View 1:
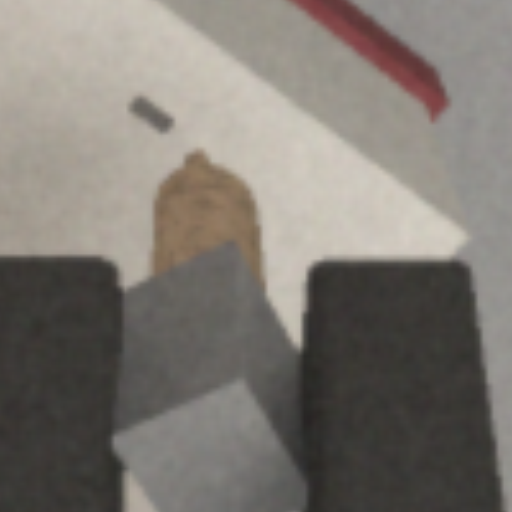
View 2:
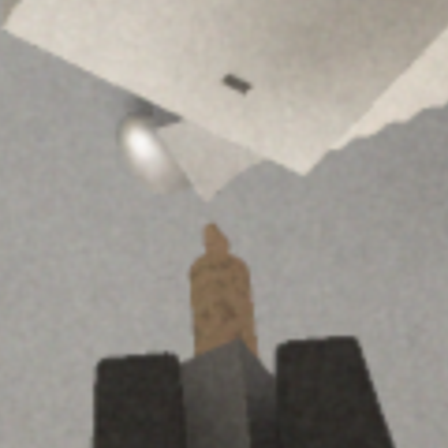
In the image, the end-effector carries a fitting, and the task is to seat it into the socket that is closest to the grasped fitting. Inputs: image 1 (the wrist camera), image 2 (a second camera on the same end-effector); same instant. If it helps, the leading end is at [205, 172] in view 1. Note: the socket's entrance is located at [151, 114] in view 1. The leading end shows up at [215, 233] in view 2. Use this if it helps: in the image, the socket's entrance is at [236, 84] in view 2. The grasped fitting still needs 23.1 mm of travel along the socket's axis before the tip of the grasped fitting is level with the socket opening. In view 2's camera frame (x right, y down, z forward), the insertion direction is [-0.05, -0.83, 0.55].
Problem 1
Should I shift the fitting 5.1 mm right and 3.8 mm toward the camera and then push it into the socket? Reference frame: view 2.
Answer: Not yet. Twist the fitting 24.8 degrees counterclockwise, as seen from its back end. Then make that move, and guide it straight in.

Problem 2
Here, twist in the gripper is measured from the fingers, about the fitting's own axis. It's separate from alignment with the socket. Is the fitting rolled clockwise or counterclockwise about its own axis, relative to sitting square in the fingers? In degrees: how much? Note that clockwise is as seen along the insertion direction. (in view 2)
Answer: Can't tell exactly from this view: probably between 20.0 degrees counterclockwise and 49.0 degrees counterclockwise. I'd look again from closer, or from another side.
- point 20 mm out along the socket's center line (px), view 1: [143, 206]
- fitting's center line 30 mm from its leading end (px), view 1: [211, 385]
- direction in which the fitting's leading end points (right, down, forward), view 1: [-0.01, -0.55, 0.84]
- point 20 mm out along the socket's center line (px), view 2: [251, 188]
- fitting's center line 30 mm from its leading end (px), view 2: [232, 422]
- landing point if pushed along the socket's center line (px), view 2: [202, 112]
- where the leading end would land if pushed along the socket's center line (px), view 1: [205, 70]

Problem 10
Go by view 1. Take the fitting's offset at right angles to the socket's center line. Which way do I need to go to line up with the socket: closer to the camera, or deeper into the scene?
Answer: Deeper into the scene.
